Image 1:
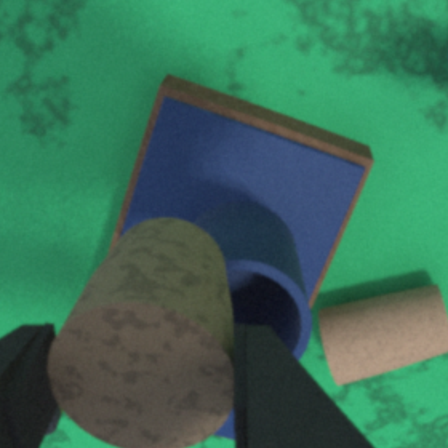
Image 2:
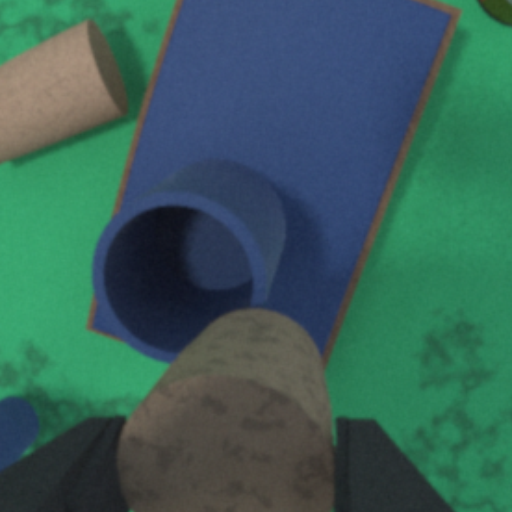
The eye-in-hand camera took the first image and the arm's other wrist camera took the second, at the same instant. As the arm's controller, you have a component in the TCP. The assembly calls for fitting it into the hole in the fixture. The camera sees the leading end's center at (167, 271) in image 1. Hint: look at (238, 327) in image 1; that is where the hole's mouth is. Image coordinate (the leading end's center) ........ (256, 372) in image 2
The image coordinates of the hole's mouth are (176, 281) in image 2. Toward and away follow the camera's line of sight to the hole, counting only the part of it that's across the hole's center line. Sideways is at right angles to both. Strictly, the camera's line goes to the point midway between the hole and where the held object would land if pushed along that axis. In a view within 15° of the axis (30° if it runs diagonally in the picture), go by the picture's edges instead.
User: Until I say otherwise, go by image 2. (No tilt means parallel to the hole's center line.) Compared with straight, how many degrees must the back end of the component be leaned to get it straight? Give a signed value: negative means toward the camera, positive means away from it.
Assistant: +3.3°
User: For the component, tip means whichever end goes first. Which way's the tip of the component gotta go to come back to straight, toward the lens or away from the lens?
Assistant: Toward
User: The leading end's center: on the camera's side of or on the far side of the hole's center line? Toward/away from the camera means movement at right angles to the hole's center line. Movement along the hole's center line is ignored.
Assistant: far side
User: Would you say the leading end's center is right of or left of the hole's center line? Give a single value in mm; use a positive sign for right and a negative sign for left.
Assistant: 22.4
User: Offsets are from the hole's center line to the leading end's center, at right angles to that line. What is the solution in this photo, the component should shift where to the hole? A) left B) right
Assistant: A
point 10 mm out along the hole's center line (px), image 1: (238, 348)
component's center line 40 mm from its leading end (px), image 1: (141, 376)
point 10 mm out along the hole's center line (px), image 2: (164, 298)
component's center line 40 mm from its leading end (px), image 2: (226, 471)
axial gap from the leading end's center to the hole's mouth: 5.0 mm
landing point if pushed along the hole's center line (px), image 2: (259, 362)
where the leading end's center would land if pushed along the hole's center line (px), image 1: (170, 262)
